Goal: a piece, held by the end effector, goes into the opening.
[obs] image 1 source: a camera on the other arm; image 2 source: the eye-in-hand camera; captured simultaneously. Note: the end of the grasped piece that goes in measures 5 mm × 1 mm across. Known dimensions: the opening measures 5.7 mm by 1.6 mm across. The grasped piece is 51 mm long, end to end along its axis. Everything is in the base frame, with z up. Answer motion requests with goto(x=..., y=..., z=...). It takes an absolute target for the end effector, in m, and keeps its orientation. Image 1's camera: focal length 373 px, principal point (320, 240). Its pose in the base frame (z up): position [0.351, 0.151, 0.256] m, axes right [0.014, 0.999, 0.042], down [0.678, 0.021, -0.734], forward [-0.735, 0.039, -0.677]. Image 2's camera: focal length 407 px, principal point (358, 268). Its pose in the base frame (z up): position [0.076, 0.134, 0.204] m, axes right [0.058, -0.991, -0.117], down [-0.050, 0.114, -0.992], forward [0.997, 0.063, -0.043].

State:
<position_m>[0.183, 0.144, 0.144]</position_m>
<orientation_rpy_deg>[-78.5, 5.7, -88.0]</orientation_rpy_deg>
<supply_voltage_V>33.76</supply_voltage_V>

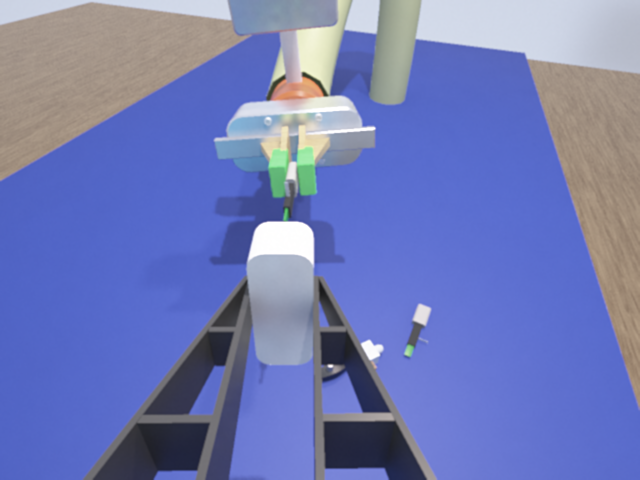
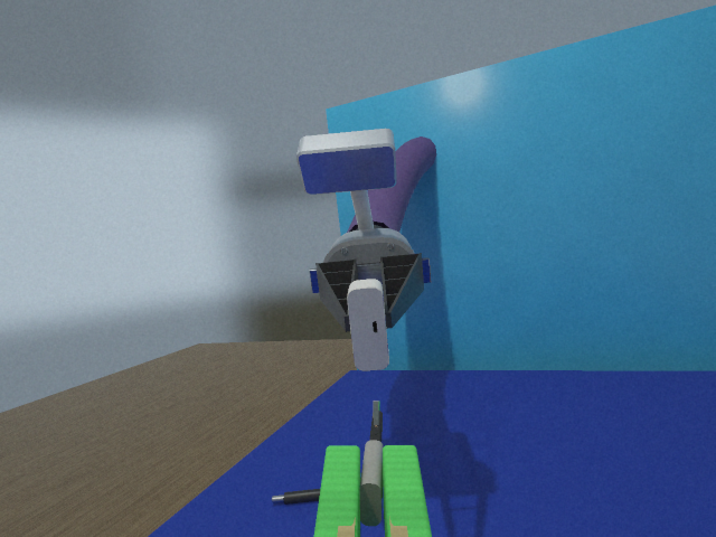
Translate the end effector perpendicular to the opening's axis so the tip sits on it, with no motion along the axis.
goto(x=0.181, y=0.144, z=0.155)
